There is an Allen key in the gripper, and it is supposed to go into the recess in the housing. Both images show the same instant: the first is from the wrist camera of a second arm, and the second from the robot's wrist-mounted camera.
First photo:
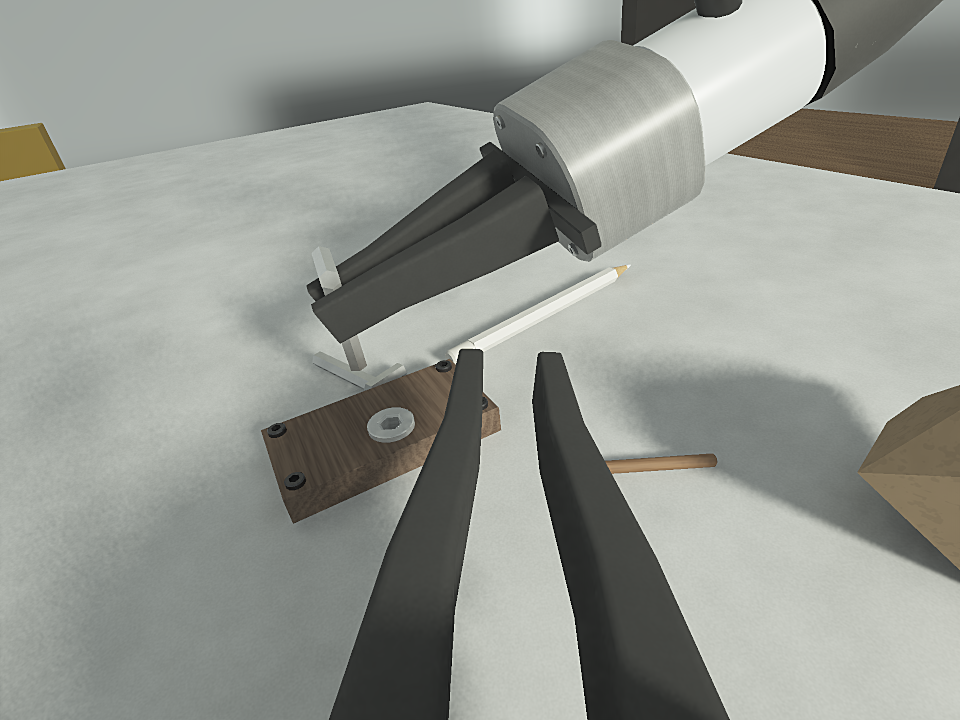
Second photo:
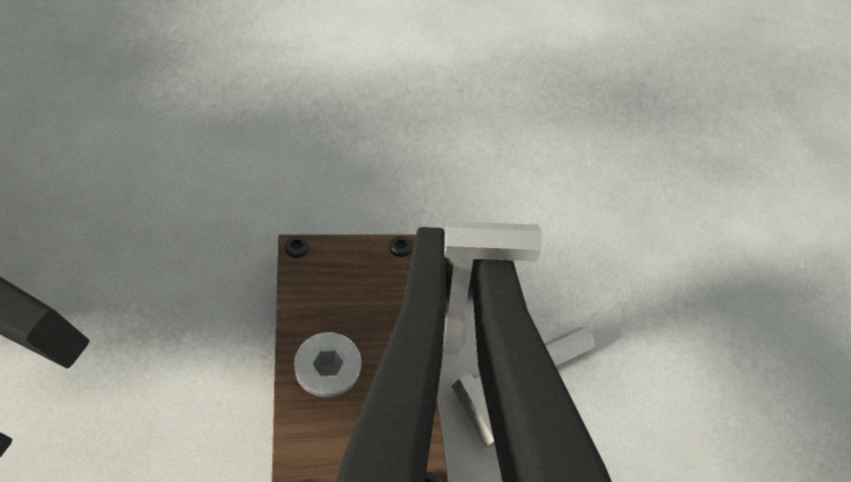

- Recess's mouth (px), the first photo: [390, 421]
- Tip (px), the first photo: [358, 366]
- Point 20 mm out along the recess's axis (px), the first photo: [379, 377]
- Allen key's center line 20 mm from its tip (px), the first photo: [345, 327]
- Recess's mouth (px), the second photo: [328, 361]
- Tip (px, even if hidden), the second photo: [450, 343]
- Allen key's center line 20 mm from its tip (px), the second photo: [456, 302]
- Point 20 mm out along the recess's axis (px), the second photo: [330, 326]
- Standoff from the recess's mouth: 7.6 mm
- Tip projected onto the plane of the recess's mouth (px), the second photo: [445, 355]
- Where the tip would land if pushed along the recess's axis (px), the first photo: [362, 381]

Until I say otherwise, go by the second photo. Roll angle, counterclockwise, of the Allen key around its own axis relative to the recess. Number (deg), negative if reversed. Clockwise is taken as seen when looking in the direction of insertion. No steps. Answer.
-8.6

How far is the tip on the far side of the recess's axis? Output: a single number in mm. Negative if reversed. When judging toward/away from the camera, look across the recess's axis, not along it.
10.0

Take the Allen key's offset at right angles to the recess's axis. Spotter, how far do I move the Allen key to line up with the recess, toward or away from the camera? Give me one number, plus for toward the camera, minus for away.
+10.0 mm

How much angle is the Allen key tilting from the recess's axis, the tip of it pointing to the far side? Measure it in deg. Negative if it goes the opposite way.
-1.5

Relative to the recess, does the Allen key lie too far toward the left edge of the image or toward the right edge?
It lies too far toward the right edge.
